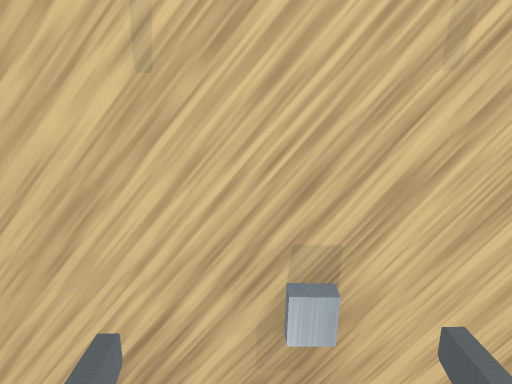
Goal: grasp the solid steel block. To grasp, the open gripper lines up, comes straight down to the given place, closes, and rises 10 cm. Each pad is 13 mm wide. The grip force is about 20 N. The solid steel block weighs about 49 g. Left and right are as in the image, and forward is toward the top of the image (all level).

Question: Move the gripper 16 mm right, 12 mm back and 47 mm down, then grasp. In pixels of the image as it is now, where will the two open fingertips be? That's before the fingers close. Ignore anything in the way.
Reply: [189, 298] and [426, 294]

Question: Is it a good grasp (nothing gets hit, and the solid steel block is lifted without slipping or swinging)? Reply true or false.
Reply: true

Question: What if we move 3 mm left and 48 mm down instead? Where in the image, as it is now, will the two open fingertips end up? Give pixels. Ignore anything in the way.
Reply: [144, 274] and [386, 270]
